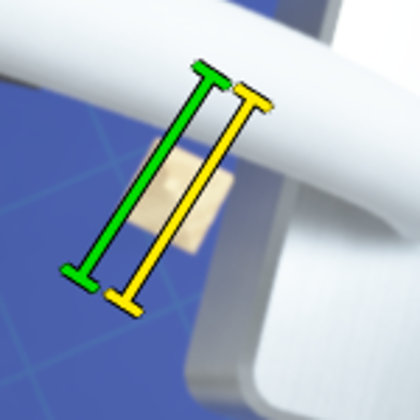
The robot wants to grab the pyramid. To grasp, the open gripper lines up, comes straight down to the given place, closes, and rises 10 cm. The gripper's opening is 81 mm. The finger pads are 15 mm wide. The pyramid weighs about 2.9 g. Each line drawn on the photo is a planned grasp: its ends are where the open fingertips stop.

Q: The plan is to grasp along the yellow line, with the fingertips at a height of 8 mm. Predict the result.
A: It slips out of the fingers as they lift.
